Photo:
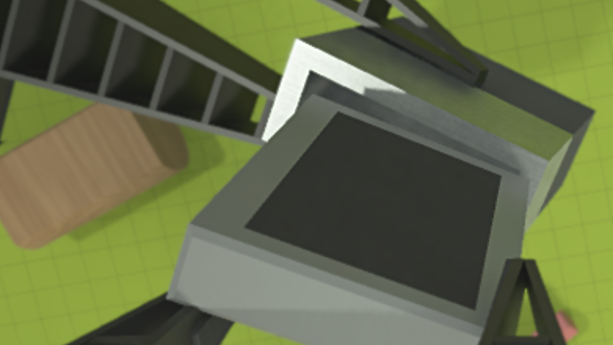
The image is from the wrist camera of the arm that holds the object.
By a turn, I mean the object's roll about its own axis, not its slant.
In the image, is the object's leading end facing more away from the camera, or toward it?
away

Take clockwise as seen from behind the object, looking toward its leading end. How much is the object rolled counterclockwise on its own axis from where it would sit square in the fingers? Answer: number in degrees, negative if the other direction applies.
-24.4

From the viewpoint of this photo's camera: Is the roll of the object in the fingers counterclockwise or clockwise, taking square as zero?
clockwise

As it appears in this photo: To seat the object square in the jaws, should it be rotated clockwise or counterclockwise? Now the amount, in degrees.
counterclockwise, 24.4 degrees

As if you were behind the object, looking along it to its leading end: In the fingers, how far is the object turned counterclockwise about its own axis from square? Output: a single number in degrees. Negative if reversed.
-24.4
